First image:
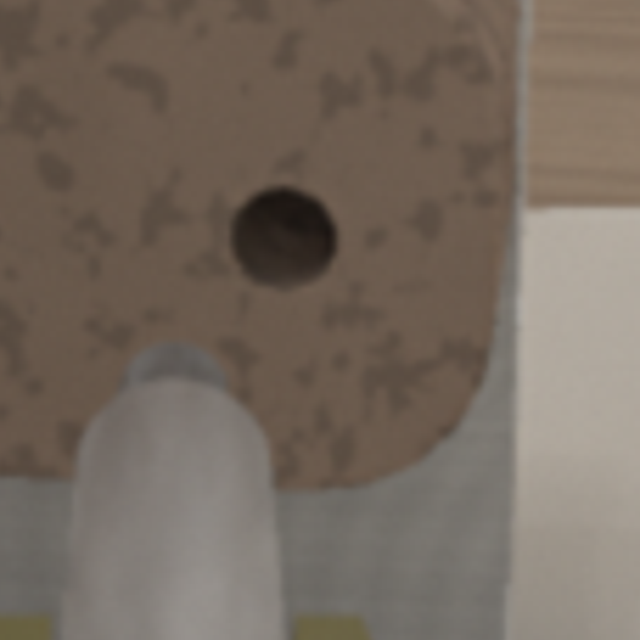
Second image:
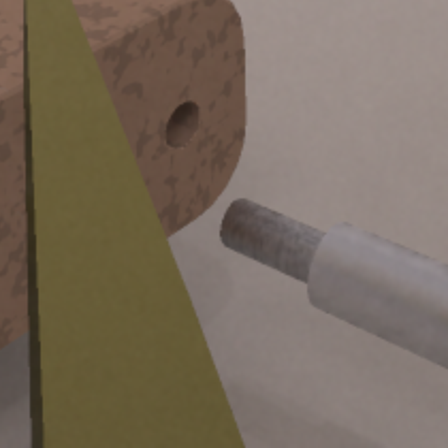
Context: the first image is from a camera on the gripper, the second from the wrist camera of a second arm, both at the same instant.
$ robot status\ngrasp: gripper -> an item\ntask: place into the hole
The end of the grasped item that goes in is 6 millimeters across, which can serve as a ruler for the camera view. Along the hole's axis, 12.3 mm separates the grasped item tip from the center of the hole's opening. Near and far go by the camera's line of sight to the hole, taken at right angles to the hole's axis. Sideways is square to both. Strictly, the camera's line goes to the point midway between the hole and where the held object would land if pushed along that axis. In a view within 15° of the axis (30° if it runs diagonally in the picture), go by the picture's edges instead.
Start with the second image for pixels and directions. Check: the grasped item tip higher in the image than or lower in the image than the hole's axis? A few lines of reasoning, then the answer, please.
Tip at (233, 222), hole at (183, 125)
Gap along the axis ≈ 12.3 mm
Pushed straight in, it lands at (158, 179)
Its miss has a component of 58.9 px down in the image
Scale that way ≈ 8.13 px/mm
Offset = 58.9 / 8.13 = 7.2 mm
Final answer: lower
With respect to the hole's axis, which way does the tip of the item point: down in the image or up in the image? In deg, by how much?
down, 5°
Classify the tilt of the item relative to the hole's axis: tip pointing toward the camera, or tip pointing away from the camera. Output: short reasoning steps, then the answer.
If it were straight, the item would be seen about 58° from end-on
It's seen about 63° from end-on
Its back end leans 63 - 58 = 5° away from the camera, so its tip points toward the camera
Final answer: toward
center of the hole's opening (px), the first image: (283, 239)
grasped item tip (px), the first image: (173, 392)
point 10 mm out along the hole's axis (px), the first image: (265, 288)
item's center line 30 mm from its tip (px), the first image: (173, 596)
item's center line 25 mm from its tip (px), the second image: (431, 308)
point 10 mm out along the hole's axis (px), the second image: (244, 157)
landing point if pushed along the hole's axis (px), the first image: (201, 327)
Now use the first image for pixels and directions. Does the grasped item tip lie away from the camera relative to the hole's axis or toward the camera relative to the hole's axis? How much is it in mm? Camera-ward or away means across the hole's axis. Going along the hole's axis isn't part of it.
away, 6.8 mm
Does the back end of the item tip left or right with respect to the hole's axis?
right
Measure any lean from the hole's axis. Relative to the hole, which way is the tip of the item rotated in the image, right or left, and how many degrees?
Left, 7 degrees
